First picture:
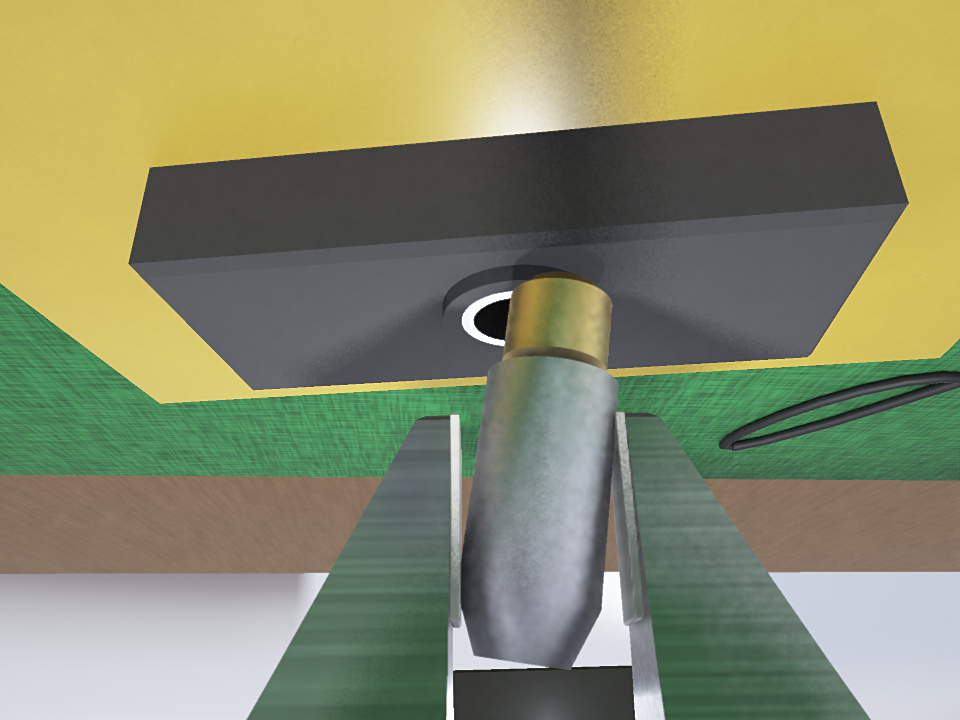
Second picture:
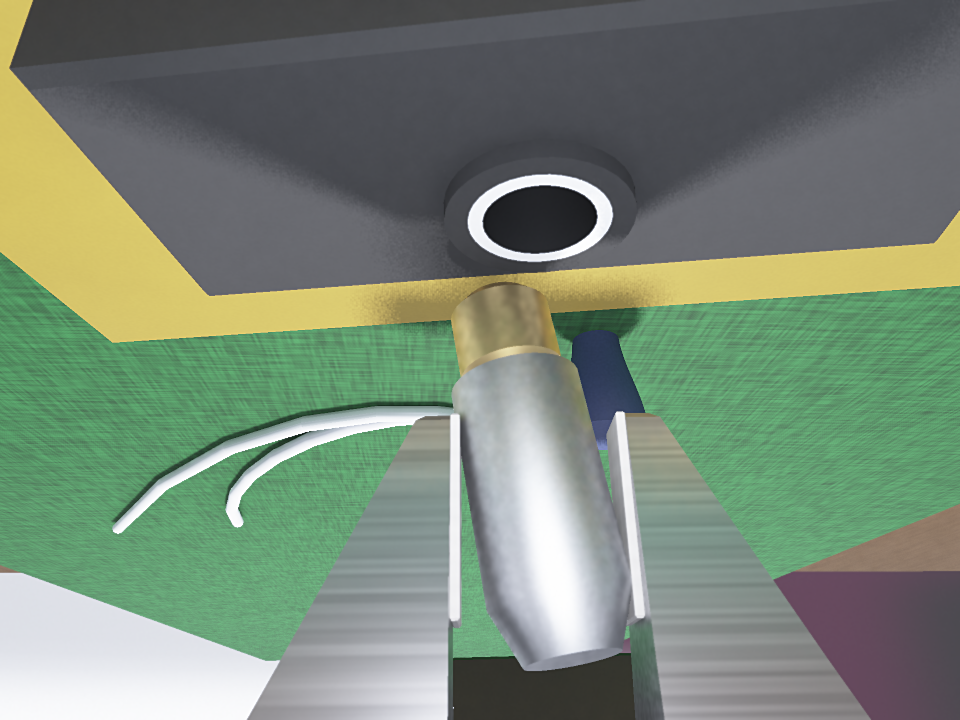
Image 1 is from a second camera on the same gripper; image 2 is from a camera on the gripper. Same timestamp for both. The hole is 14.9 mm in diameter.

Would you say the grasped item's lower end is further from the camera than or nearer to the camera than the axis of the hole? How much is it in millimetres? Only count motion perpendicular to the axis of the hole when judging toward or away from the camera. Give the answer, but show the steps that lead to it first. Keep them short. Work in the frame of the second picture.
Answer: The second picture: tip at (497,302), hole at (539,221)
The first picture: tip at (562,288), hole at (519,320)
Let g be the gap along the axis, d the offset away from the second picture's camera, and s the offset to the right in the second picture
s ≈ -6.2 mm
In the second picture it looks 11.0 mm out along the axis: 0.81 g + 0.58 d + 0.02 s = 11.0
In the first picture it looks -4.2 mm out along the axis: 0.88 g - 0.48 d = -4.2
Solving: g = 3.2 mm, d = 14.7 mm
Answer: further, 14.7 mm
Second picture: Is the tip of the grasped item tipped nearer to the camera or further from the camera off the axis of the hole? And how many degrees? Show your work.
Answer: If it were straight, the grasped item would be seen about 60° from end-on
It's seen about 56° from end-on
Its tail end leans 60 - 56 = 4° nearer to the camera, so its tip points further from the camera
Answer: further, 4°
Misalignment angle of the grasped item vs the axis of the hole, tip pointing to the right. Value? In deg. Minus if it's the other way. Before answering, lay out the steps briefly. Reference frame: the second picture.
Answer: Tip at (497,302)
30 mm back along its center line: (538,497)
If it were straight, that would be at (502,506)
The difference has a component of 36.5 px to the right
At about 7.9 px/mm, that's 36.5 / 7.9 = 4.6 mm
Its tail end leans asin(4.6 / 30) = 9° that way, so its tip points to the left
Answer: -9
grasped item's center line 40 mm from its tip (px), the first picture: (530,580)
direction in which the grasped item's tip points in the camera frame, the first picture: [0.14, -0.92, 0.36]
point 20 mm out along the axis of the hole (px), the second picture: (547,361)
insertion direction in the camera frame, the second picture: [-0.01, -0.90, 0.43]
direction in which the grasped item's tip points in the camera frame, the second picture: [-0.16, -0.86, 0.49]
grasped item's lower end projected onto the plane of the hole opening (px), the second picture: (496,283)
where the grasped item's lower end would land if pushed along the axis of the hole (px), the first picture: (561,269)
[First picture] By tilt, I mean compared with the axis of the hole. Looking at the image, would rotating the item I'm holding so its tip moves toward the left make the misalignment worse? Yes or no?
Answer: No
